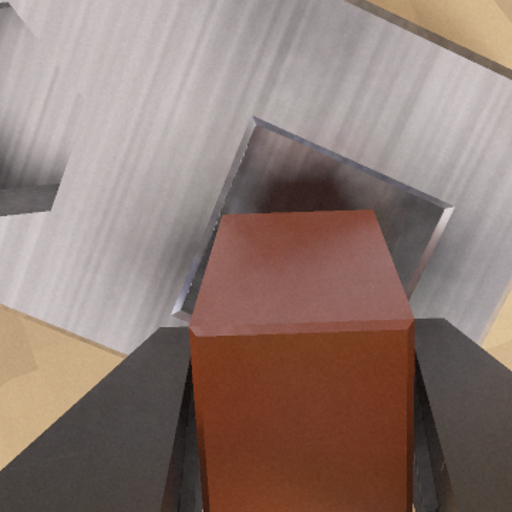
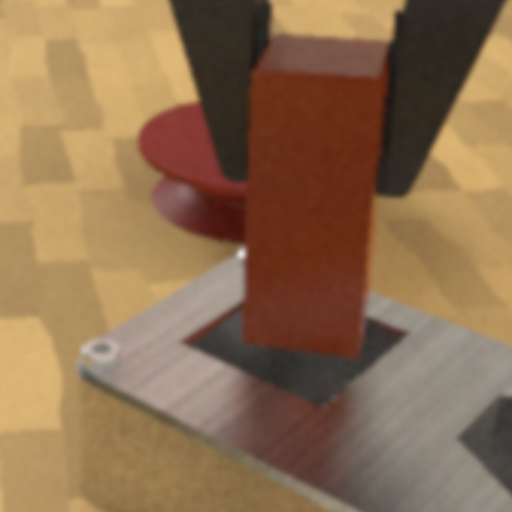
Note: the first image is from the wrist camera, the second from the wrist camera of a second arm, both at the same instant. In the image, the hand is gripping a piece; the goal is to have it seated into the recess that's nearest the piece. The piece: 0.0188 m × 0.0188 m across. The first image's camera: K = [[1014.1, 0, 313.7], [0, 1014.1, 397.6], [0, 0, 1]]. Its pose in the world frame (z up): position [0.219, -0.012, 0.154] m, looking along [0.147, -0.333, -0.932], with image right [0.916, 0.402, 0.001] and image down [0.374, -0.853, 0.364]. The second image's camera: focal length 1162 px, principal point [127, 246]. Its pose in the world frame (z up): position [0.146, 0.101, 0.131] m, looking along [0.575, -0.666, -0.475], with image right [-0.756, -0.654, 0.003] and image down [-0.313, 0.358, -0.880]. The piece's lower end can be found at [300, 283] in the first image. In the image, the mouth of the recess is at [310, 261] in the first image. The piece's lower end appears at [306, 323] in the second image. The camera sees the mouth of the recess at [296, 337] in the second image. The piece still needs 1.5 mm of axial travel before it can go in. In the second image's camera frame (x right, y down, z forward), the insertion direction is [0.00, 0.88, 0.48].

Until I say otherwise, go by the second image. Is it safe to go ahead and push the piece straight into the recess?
No. Turn the piece 25° clockwise, as seen from its tail end. Then slide it straight in.
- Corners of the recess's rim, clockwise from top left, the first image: [255, 124], [445, 210], [359, 386], [179, 311]
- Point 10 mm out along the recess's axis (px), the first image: [310, 281]
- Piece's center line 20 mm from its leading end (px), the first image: [302, 332]
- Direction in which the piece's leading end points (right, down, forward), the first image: [-0.02, -0.37, 0.93]
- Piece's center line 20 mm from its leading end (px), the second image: [314, 215]
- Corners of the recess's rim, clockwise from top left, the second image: [186, 342], [275, 282], [404, 333], [320, 403]
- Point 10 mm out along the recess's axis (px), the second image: [300, 285]
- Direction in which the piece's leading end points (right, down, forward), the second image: [0.01, 0.89, 0.46]
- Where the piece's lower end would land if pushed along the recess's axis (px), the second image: [306, 331]
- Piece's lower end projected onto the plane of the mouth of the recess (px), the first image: [300, 280]
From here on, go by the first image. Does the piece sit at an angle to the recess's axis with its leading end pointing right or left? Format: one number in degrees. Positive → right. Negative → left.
-1
